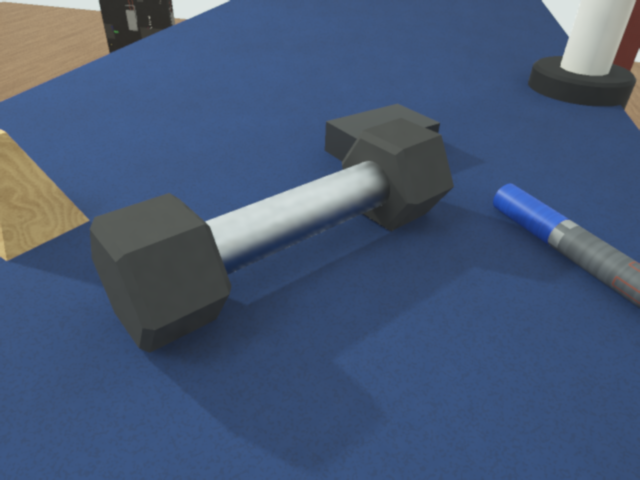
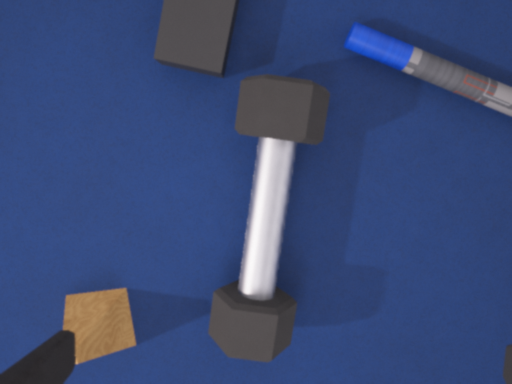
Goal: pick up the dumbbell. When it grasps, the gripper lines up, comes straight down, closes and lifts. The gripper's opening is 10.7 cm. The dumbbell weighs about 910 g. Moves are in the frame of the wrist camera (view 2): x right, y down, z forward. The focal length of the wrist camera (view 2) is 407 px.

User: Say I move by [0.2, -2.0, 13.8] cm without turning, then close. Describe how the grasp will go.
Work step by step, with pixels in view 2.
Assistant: Open fingertips: [182, 223] and [364, 229]
Their height above the table: 4.4 cm
Way in: clear.
Between the pads: nothing. They close 0.8 cm short of it.
Answer: The fingers miss it, and close on air.

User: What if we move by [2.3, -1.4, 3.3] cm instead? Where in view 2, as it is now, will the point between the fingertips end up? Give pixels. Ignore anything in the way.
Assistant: [352, 272]

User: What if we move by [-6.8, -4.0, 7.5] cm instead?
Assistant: [118, 193]

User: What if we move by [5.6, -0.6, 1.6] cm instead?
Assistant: [480, 311]

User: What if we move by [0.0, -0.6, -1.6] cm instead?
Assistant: [296, 357]

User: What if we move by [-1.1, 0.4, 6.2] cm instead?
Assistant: [250, 303]

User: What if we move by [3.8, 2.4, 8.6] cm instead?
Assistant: [356, 332]

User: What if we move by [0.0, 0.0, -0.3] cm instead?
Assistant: [291, 360]

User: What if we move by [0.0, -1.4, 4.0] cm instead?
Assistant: [280, 269]
